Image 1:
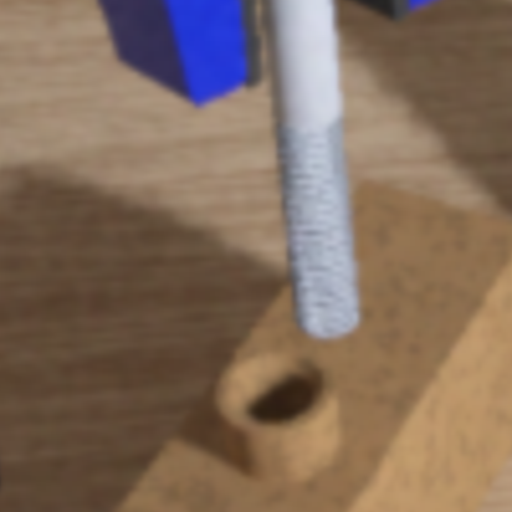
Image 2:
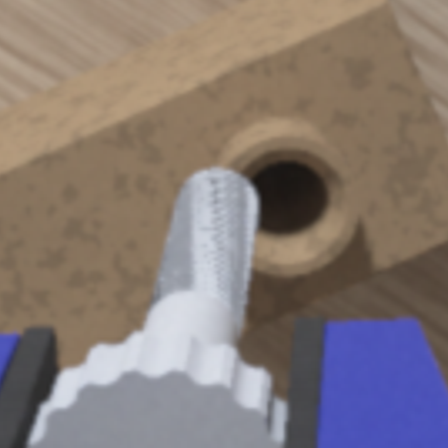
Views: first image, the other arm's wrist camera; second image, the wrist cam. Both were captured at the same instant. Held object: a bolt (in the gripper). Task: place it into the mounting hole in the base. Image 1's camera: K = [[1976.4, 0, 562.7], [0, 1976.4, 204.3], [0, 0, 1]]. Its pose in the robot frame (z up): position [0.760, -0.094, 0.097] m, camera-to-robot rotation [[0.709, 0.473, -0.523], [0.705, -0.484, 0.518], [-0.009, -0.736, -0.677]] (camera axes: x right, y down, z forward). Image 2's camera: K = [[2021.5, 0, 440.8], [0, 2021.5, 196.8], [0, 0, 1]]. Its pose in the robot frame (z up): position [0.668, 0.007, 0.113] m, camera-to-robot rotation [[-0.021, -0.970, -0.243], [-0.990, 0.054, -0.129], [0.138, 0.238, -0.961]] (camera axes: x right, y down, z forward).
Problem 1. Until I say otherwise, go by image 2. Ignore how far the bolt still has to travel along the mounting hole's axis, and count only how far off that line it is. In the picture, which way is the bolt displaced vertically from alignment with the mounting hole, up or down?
Up

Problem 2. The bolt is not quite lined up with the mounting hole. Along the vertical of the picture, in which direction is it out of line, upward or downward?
Upward

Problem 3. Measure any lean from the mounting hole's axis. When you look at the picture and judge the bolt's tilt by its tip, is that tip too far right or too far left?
The tip is too far right.

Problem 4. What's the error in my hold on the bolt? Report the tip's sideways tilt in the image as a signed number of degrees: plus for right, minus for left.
6°

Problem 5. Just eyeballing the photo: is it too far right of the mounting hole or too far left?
It's too far left.

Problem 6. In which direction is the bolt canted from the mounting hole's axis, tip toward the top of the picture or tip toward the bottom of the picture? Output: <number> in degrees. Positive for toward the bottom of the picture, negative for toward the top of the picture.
-7

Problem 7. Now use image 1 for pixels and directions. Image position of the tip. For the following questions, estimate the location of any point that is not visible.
(327, 319)

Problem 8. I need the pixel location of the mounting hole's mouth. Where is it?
(275, 388)

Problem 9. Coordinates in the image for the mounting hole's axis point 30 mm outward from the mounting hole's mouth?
(246, 208)

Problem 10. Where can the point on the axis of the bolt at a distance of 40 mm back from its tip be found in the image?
(297, 26)

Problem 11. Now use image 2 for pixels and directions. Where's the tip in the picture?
(218, 206)

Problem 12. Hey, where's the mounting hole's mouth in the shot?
(287, 206)

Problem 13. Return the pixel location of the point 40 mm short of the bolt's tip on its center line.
(179, 394)

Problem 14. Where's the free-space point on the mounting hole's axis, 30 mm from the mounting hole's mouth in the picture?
(310, 290)

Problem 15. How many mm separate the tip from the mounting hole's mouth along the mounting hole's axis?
8.8 mm

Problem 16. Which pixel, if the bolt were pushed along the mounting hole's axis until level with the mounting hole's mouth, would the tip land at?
(215, 184)

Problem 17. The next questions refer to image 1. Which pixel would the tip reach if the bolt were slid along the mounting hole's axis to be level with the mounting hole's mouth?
(333, 368)

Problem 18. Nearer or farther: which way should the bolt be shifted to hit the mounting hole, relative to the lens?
Nearer
